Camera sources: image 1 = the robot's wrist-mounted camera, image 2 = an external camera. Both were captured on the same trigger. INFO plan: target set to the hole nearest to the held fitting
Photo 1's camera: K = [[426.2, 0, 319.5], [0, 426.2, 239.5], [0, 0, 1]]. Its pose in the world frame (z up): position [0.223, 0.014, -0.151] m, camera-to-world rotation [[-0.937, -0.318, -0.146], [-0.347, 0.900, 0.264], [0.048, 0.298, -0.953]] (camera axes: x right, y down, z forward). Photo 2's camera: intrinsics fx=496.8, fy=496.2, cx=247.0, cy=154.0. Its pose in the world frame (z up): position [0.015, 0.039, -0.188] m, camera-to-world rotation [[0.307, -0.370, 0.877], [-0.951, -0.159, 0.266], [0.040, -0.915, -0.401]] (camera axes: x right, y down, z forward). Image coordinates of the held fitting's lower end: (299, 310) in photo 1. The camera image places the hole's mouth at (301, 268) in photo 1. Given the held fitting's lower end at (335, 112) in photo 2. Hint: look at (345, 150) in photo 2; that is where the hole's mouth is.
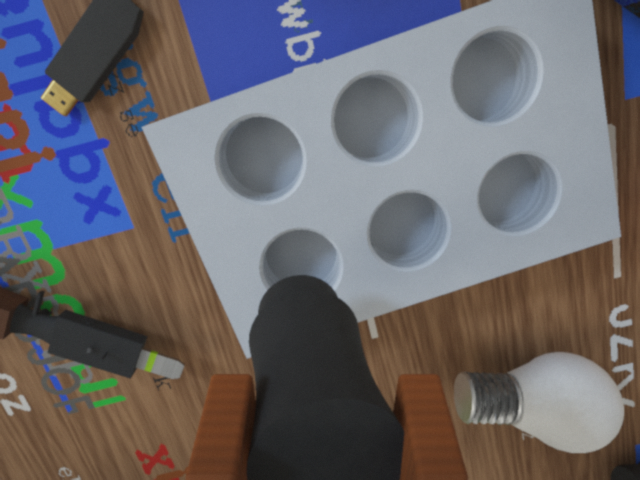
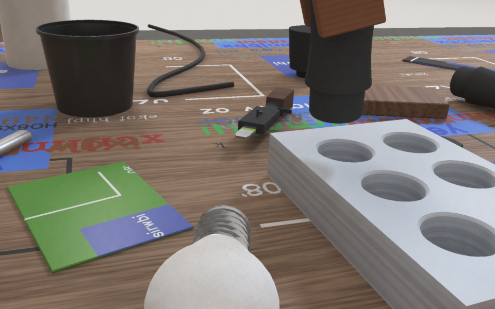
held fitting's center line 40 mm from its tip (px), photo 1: (322, 428)
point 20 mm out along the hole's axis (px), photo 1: (302, 297)
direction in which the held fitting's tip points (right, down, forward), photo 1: [-0.14, -0.36, 0.92]
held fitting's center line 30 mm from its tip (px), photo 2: (341, 38)
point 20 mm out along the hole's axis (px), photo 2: (351, 103)
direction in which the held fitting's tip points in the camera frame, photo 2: [0.02, 0.87, 0.49]
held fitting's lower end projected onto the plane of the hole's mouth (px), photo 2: (331, 149)
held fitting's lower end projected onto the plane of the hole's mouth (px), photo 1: (299, 285)

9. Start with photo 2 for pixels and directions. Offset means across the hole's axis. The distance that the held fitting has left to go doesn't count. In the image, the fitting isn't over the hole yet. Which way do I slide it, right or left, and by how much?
Right, 5.6 mm

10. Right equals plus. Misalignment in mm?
-5.6 mm

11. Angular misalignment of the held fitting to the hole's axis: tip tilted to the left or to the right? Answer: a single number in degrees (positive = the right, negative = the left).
2

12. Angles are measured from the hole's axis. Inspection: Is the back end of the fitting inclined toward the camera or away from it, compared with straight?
The back end is inclined 6° toward the camera.

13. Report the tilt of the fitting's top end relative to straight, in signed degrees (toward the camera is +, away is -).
+6°
